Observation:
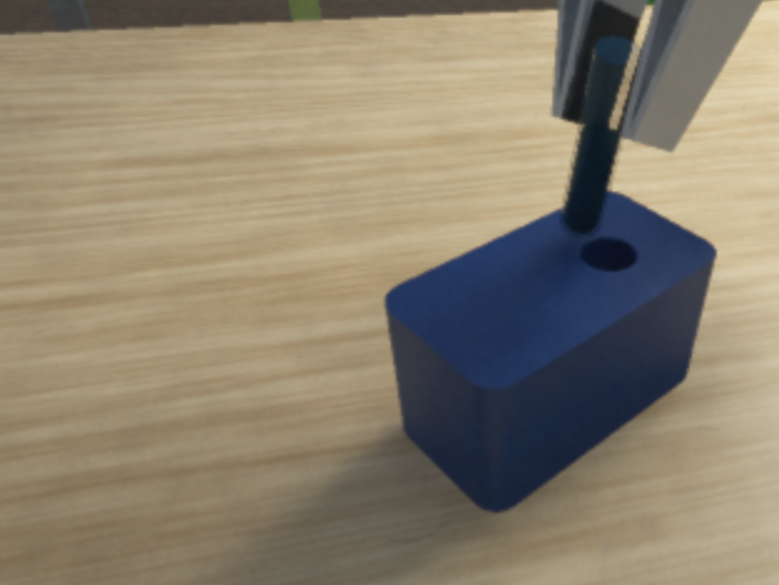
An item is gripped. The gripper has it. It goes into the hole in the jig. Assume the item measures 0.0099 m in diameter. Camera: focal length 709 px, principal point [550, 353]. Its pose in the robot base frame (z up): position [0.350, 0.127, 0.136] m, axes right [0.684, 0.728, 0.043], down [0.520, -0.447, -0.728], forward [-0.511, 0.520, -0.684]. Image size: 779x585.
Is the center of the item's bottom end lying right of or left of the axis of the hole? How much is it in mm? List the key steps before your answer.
Lower end at [579, 224], hole at [608, 253]
Gap along the axis ≈ 4.0 mm
Pushed straight in, it lands at [578, 239]
Its miss has a component of 31.5 px left
Scale that way ≈ 4.25 px/mm
Offset = 31.5 / 4.25 = 7.4 mm
Answer: Left, 7.4 mm
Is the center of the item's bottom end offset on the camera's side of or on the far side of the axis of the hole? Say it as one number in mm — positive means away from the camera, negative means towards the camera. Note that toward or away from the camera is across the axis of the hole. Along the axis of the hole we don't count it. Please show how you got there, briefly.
Lower end at [579, 224], hole at [608, 253]
Gap along the axis ≈ 4.0 mm
Pushed straight in, it lands at [578, 239]
Its miss has a component of 11.2 px away from the camera
Scale that way ≈ 2.42 px/mm
Offset = 11.2 / 2.42 = 4.6 mm
Answer: 4.6
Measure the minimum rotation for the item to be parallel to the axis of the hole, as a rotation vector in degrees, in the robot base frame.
[-2, -11, 0]
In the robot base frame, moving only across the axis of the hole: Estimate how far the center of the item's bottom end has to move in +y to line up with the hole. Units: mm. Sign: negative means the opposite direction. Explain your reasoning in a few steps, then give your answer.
Move right ≈ 7.4 mm, along [0.76, 0.65, 0.00]
Move away from the camera ≈ -4.6 mm, along [-0.65, 0.76, 0.00]
y: 7.4 × 0.65 + -4.6 × 0.76 = 1.3 mm
Answer: 1.3
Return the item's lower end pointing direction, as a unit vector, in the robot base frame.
[-0.19, 0.04, -0.98]
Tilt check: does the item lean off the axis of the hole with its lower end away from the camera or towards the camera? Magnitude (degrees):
Away, 9 deg
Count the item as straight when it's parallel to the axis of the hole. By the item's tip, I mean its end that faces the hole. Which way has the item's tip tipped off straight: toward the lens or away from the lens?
Away from the lens, by 9°.
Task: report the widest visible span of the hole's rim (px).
56 px
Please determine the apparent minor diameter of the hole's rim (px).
32 px
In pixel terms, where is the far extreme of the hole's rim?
[609, 237]
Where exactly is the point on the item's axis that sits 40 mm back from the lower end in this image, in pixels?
[616, 68]
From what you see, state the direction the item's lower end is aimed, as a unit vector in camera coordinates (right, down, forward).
[-0.14, 0.60, 0.79]
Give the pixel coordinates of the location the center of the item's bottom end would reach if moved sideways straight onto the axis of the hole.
[610, 238]
